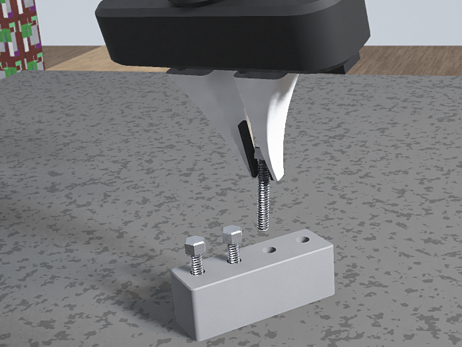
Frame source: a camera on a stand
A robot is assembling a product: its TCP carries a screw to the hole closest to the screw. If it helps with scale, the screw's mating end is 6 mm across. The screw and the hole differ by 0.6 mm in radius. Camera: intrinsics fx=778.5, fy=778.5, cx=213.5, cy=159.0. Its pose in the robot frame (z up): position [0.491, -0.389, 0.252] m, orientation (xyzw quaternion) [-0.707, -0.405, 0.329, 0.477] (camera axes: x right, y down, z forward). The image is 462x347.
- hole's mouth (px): (269, 249)
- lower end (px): (262, 229)
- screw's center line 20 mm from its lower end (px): (263, 191)
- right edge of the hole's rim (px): (276, 249)
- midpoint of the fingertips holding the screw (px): (265, 176)
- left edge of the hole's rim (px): (261, 250)
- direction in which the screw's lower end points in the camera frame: [0.00, 0.95, 0.30]
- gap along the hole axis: 13 mm
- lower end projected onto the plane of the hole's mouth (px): (264, 253)

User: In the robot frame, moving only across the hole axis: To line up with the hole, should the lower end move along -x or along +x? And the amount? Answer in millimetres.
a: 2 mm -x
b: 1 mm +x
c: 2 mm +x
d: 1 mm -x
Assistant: a

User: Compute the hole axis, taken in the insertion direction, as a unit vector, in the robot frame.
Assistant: [0.00, 0.00, -1.00]

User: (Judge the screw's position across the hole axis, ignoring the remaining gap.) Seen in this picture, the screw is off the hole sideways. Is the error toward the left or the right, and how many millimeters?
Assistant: Toward the left, 3 mm

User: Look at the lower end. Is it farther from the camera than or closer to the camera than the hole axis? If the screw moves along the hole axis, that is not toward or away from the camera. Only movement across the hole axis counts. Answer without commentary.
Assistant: closer

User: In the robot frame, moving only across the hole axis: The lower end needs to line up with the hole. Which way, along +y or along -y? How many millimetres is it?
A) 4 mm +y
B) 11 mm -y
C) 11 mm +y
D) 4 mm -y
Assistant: A

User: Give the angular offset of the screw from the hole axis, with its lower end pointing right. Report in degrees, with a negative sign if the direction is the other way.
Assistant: -4.3
